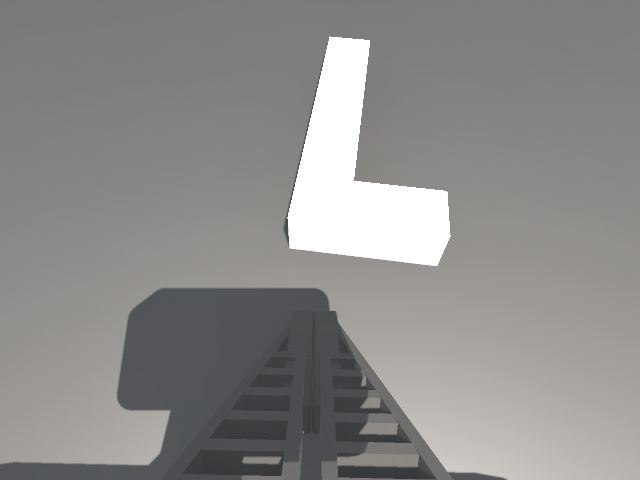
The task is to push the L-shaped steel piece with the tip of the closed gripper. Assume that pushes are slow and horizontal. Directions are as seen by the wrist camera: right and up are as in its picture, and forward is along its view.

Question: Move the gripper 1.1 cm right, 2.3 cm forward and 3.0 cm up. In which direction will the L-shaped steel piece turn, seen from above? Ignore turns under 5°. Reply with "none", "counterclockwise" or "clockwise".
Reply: none

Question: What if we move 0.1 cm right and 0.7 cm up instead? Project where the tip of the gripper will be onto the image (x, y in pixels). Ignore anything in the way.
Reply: (319, 296)

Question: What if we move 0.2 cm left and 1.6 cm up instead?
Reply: (308, 263)

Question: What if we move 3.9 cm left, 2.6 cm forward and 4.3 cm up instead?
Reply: (201, 180)

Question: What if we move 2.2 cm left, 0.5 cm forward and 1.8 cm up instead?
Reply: (239, 254)

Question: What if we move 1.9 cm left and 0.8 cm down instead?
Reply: (244, 349)
